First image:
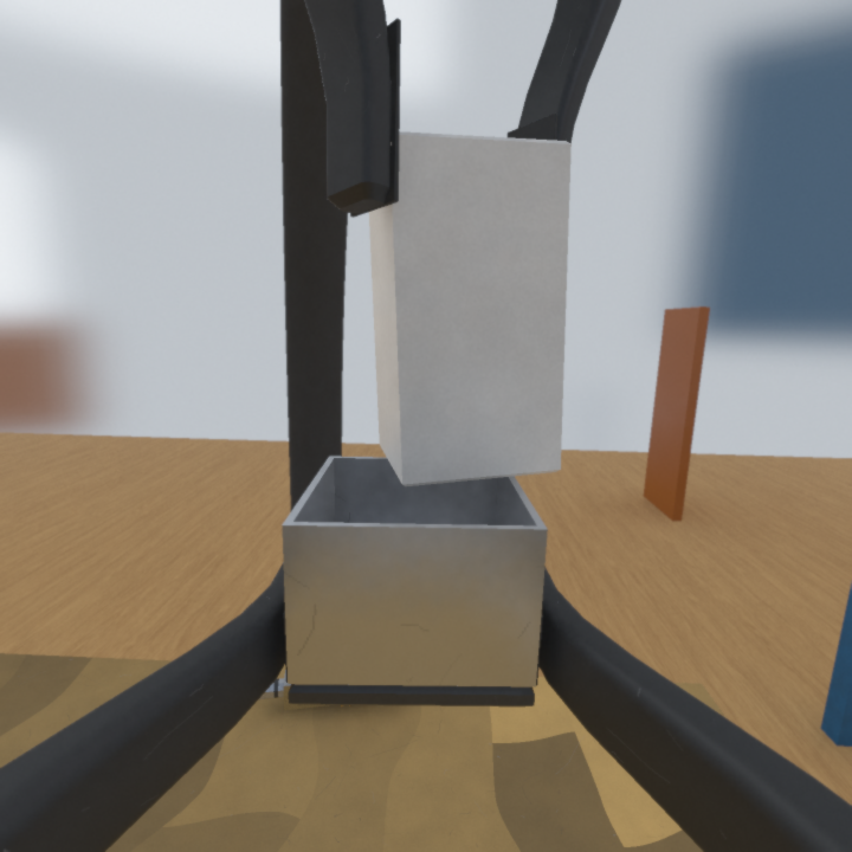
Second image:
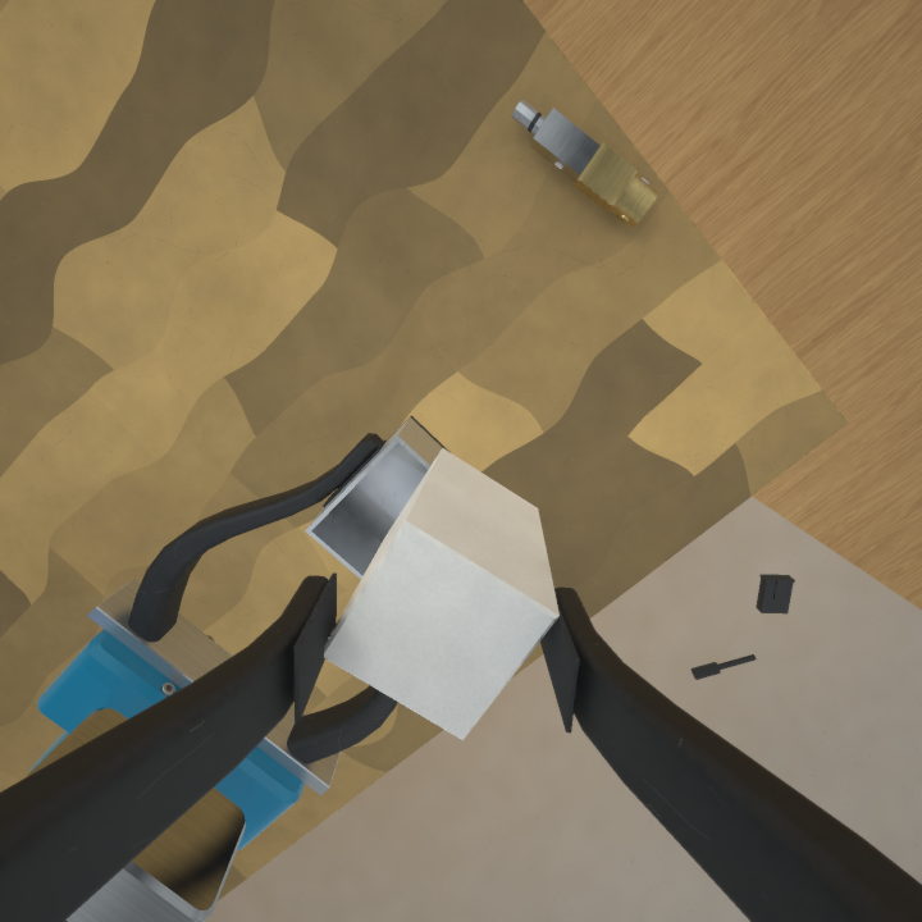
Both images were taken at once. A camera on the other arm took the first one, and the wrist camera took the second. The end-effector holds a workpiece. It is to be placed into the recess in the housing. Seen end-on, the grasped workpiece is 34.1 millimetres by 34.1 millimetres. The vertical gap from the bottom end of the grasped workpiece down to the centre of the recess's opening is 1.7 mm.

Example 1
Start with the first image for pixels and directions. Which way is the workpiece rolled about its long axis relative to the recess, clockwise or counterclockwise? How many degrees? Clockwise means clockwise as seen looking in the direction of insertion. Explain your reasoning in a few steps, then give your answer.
Across its tip, its midline runs from (392, 464) to (524, 453)
Matched to the recess, that would run from (391, 460) to (528, 456)
So it's rolled about 12° counterclockwise
=> 12 degrees counterclockwise

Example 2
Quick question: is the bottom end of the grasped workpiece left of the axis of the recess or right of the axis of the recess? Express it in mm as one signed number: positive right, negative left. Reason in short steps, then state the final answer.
Tip at (460, 458), recess at (416, 485)
Gap along the axis ≈ 1.7 mm
Pushed straight in, it lands at (460, 465)
Its miss has a component of 43.0 px right
Scale that way ≈ 4.48 px/mm
Offset = 43.0 / 4.48 = 9.6 mm
=> 9.6

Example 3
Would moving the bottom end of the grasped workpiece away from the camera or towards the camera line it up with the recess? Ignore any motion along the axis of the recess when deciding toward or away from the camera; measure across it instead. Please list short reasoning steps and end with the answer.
The first image: tip at (460, 458), recess at (416, 485)
The second image: tip at (460, 522), recess at (402, 531)
Let g be the gap along the axis, d the offset away from the first image's camera, and s the offset to the right in the first image
s ≈ 9.6 mm
In the first image it looks 6.5 mm out along the axis: 0.95 g + 0.31 d - 0.02 s = 6.5
In the second image it looks -8.5 mm out along the axis: 0.41 g - 0.81 d + 0.42 s = -8.5
Solving: g = 1.7 mm, d = 16.3 mm
=> towards

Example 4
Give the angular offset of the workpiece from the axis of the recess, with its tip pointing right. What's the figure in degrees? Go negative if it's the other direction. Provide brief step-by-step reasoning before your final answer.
Tip at (460, 458)
50 mm back along its center line: (457, 236)
If it were straight, that would be at (468, 237)
The difference has a component of 10.9 px left
At about 4.6 px/mm, that's 10.9 / 4.6 = 2.4 mm
Its rear end leans asin(2.4 / 50) = 3° that way, so its tip points right
=> 3

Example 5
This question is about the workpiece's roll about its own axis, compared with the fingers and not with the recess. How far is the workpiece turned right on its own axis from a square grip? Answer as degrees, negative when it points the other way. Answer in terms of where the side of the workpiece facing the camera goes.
-29
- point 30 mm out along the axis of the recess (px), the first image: (419, 338)
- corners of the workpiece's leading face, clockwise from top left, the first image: (382, 447), (500, 438), (555, 472), (405, 486)
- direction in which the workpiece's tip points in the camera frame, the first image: [0.02, 0.98, 0.21]
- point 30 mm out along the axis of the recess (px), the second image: (386, 575)
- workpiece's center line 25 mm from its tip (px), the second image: (453, 554)
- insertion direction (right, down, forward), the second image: [0.03, -0.26, 0.96]
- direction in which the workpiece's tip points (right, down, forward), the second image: [0.07, -0.24, 0.97]
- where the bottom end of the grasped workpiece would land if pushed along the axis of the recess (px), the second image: (460, 520)

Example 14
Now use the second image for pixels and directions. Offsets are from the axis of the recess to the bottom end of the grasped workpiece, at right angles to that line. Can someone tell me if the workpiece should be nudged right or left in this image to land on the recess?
It should be nudged left.

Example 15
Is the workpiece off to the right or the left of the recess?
It's off to the right.

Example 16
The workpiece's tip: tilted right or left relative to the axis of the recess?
right

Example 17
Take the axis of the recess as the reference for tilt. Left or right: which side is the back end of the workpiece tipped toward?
Left
